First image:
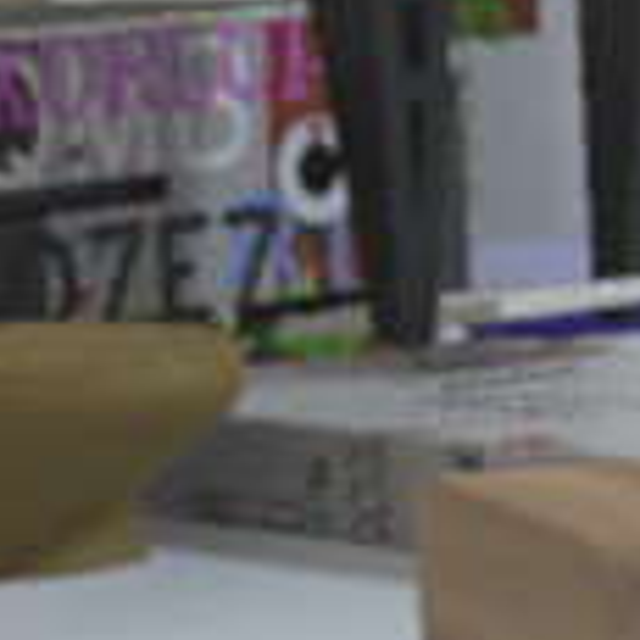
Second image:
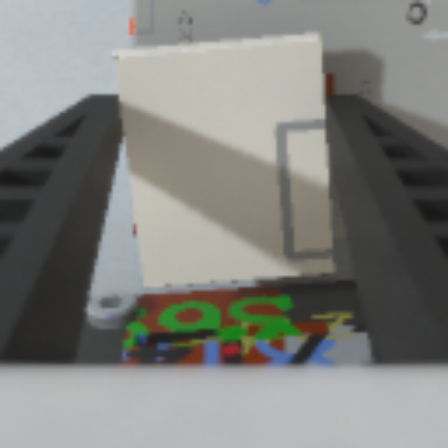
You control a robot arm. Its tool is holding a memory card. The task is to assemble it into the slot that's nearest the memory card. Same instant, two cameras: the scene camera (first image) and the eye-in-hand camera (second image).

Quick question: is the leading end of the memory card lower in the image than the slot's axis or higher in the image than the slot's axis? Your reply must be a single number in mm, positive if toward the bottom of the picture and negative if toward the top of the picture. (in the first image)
1

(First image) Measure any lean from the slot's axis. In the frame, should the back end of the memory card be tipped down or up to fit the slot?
down

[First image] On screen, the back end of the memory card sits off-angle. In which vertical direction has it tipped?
Up

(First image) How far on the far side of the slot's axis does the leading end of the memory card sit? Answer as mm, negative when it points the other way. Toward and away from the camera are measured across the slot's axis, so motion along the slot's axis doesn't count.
-1
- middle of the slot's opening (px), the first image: (324, 307)
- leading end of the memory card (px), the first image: (364, 317)
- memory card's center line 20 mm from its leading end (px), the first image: (500, 305)
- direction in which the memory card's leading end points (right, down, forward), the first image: [-0.61, 0.10, 0.79]
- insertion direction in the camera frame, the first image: [-0.61, 0.00, 0.79]
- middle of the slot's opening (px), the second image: (231, 333)
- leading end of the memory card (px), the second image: (238, 277)
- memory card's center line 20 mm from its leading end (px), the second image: (225, 136)
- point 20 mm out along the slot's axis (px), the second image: (218, 191)
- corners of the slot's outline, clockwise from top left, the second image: (135, 334), (327, 320), (329, 333), (133, 347)
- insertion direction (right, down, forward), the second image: [0.08, 0.94, 0.33]
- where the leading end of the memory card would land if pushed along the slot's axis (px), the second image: (243, 330)
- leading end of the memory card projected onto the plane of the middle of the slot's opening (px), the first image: (314, 314)

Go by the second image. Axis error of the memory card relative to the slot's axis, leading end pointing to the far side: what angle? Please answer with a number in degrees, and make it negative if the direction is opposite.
6

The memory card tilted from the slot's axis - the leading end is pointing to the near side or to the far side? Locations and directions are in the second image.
far side
